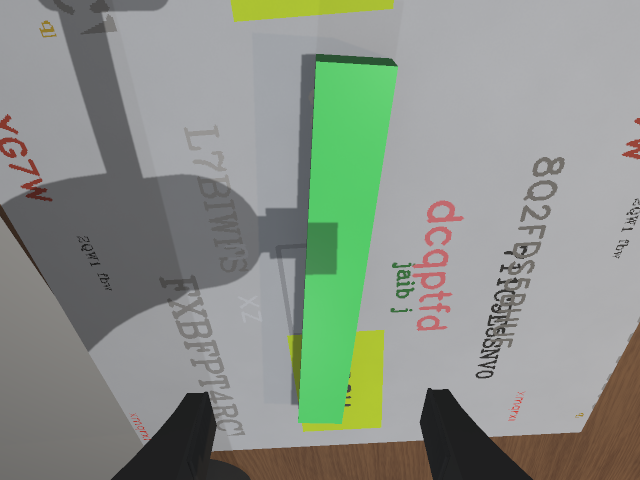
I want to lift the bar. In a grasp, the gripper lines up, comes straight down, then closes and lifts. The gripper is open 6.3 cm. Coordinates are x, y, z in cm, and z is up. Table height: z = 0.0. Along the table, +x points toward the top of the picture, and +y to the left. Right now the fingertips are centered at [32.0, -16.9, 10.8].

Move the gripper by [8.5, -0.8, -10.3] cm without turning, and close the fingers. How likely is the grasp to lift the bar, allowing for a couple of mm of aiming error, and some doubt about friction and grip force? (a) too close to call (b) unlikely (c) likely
a

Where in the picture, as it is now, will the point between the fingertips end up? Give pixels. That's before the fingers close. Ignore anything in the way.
[335, 39]

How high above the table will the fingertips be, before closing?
0.4 cm
